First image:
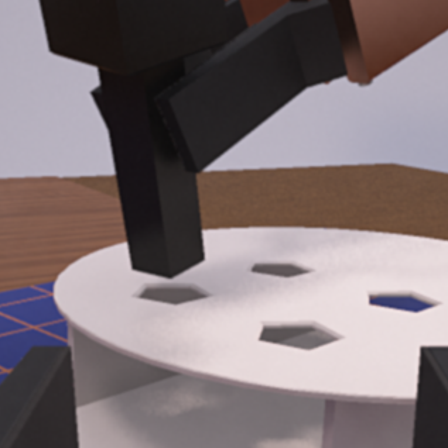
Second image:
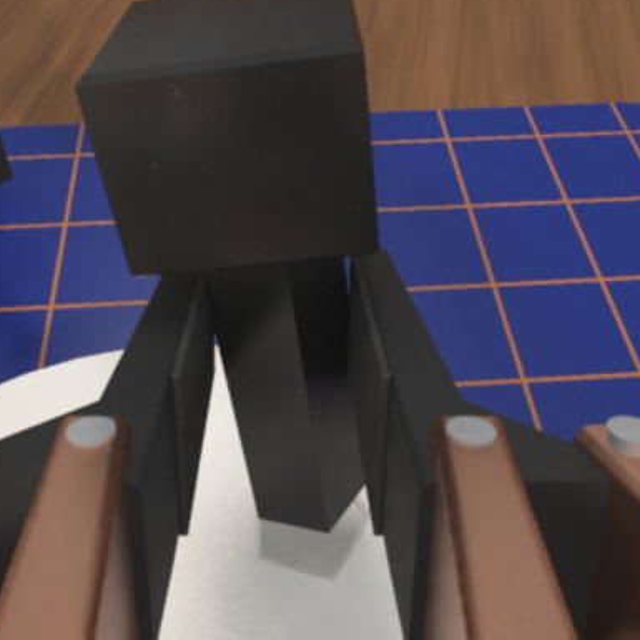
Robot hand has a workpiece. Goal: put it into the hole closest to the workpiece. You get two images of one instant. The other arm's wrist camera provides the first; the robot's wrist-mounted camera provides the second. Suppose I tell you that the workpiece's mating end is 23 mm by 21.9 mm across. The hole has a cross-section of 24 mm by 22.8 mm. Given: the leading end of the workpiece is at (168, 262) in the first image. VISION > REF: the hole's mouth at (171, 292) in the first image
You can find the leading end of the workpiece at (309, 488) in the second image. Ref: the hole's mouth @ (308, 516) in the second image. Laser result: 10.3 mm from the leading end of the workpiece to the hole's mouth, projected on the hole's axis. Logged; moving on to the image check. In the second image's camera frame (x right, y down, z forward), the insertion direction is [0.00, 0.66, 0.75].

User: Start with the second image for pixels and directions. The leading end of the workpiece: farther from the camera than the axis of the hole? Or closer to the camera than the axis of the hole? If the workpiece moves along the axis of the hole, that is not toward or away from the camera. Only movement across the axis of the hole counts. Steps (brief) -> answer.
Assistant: The second image: lower end at (309, 488), hole at (308, 516)
The first image: lower end at (168, 262), hole at (171, 292)
Let g be the gap along the axis, d the offset away from the second image's camera, and s the offset to the right in the second image
s ≈ -0.3 mm
In the second image it looks 5.3 mm out along the axis: 0.36 g + 0.93 d = 5.3
In the first image it looks 9.6 mm out along the axis: 0.96 g - 0.16 d + 0.23 s = 9.6
Solving: g = 10.4 mm, d = 1.7 mm
Answer: farther
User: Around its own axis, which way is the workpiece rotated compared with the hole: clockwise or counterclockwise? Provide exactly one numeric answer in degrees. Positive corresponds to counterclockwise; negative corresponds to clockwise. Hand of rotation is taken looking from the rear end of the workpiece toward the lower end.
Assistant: -2
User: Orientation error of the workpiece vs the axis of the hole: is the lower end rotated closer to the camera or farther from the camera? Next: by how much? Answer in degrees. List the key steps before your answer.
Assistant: If it were straight, the workpiece would be seen about 23° from end-on
It's seen about 39° from end-on
Its rear end leans 39 - 23 = 16° farther from the camera, so its lower end points closer to the camera
Answer: 16° closer
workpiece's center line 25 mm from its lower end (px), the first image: (158, 189)
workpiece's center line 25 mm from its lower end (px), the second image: (293, 399)
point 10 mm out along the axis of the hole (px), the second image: (310, 497)
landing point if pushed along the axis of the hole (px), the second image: (307, 508)
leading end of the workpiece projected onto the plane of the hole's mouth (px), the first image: (167, 293)
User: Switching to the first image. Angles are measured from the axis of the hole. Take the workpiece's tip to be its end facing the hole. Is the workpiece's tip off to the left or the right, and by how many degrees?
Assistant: The right, 7°
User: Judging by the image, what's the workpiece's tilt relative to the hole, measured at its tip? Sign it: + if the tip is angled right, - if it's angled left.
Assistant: 7°
